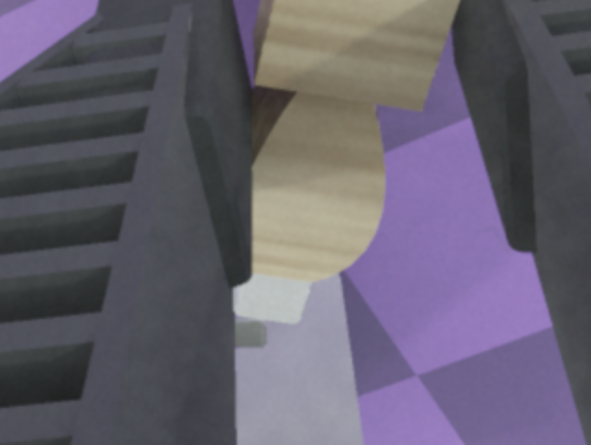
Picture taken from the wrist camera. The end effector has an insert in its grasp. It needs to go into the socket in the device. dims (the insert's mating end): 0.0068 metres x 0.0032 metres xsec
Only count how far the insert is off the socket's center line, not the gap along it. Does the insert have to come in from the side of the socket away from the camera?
No
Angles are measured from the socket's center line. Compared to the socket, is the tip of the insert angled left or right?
Left.
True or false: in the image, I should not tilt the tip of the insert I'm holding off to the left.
True
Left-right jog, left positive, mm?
3.4 mm
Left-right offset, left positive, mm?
-3.4 mm
